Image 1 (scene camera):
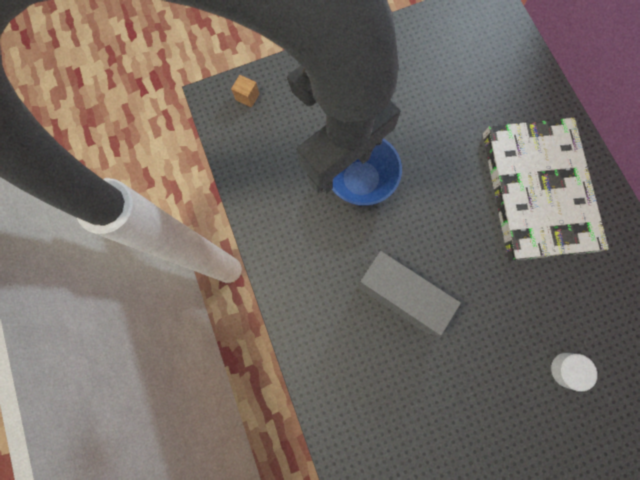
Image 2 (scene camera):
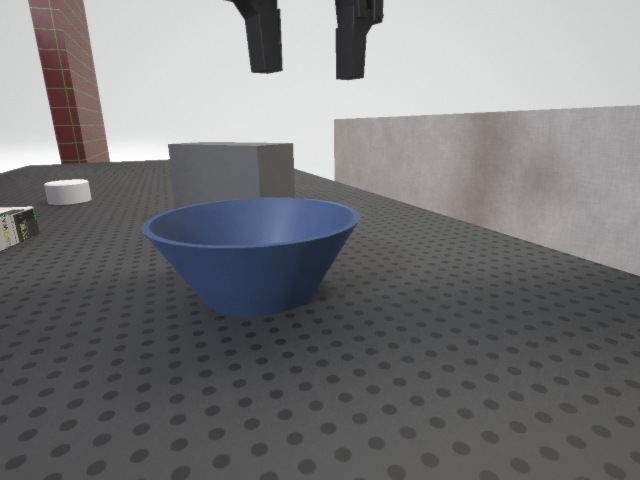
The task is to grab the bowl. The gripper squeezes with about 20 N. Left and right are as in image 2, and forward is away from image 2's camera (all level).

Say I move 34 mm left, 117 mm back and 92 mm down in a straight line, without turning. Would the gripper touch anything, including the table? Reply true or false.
true
